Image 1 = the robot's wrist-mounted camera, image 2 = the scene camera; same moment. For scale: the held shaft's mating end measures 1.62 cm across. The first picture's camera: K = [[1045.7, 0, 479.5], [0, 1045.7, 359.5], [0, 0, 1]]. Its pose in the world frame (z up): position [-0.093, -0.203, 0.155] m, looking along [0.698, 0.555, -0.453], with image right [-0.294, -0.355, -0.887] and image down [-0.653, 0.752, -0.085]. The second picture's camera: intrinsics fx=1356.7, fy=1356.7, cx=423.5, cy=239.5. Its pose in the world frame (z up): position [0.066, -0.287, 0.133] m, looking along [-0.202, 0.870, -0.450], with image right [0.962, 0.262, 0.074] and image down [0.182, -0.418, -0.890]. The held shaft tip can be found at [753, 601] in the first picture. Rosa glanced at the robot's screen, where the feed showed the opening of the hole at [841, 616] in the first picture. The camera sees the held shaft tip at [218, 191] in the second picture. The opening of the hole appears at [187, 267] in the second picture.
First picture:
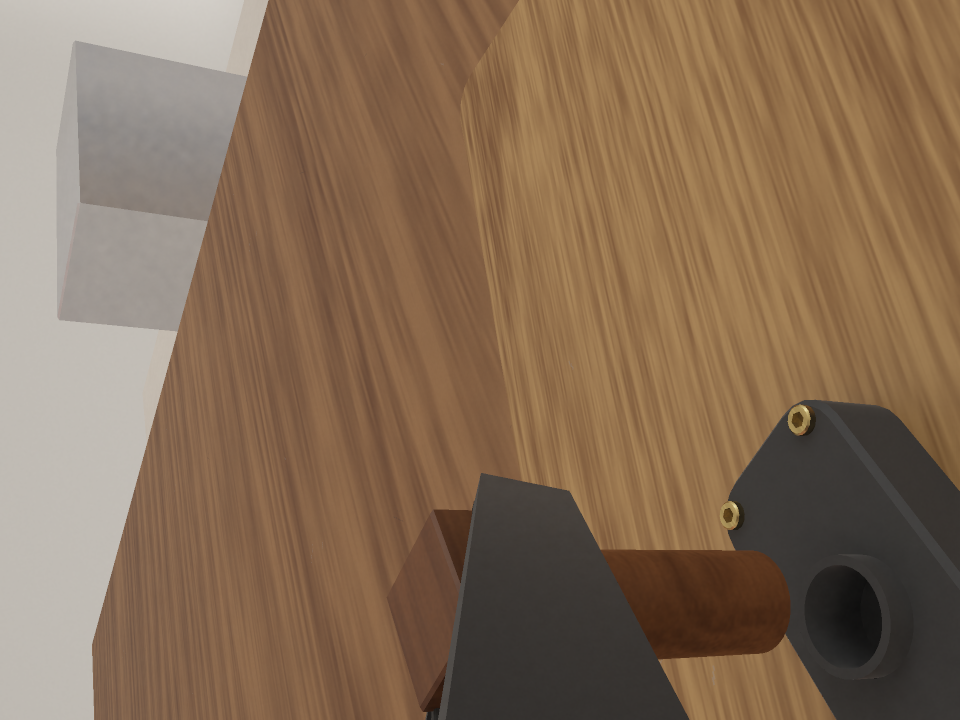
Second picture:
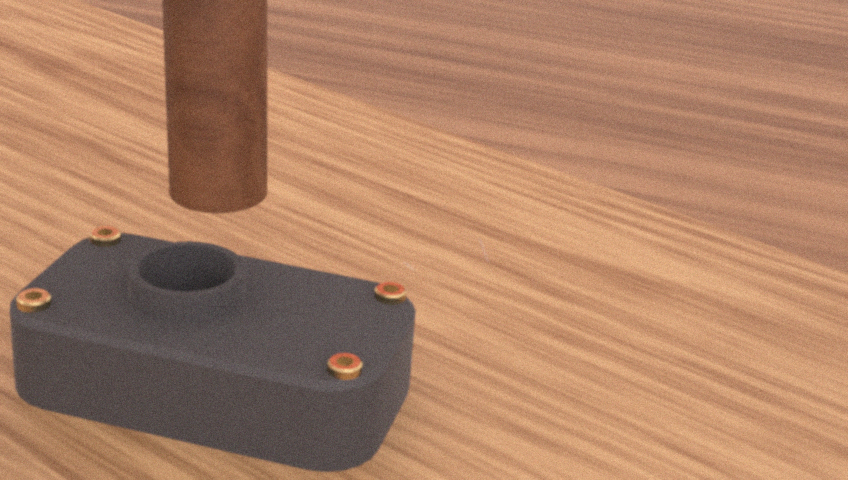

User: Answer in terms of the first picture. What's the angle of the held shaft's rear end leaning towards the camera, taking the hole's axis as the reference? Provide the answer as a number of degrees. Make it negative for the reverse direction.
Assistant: 1.5
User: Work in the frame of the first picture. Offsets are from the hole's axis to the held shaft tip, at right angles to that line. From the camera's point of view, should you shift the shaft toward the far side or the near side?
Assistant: The near side
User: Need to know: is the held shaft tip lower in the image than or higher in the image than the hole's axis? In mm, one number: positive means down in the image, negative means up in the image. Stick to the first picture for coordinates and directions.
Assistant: -2.8
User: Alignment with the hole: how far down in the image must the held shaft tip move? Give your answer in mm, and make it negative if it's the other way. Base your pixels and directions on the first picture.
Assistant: 2.8
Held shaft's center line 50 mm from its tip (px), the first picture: [482, 608]
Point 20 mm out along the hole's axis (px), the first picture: [747, 619]
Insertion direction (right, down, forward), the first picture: [0.89, 0.08, 0.45]
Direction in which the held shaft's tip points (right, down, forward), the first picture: [0.88, 0.09, 0.48]
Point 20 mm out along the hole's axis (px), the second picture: [186, 160]
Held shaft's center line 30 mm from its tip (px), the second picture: [215, 18]
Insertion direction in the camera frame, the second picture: [-0.07, 0.89, 0.45]
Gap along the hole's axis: 14.5 mm
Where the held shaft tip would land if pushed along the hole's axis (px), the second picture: [218, 267]
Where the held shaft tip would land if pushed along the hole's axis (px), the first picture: [819, 599]
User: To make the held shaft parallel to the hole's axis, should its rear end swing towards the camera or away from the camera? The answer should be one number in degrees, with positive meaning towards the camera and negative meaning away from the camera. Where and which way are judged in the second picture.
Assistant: -0.8
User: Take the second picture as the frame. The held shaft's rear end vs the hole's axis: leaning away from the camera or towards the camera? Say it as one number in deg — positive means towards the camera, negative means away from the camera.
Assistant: 0.8
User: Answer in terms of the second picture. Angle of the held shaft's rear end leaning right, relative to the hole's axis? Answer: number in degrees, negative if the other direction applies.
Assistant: -1.3
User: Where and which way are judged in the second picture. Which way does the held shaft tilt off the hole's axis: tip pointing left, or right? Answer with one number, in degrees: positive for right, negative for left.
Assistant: 1.3
